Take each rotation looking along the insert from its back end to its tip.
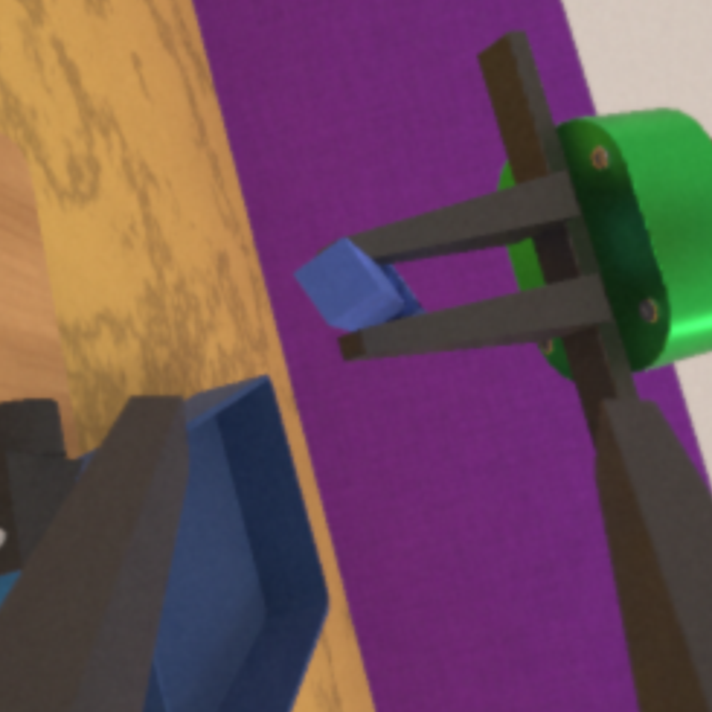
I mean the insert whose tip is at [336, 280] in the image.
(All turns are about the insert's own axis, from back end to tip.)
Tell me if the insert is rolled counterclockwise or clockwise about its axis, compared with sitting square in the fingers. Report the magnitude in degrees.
clockwise, 20°

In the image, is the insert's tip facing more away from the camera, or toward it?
toward
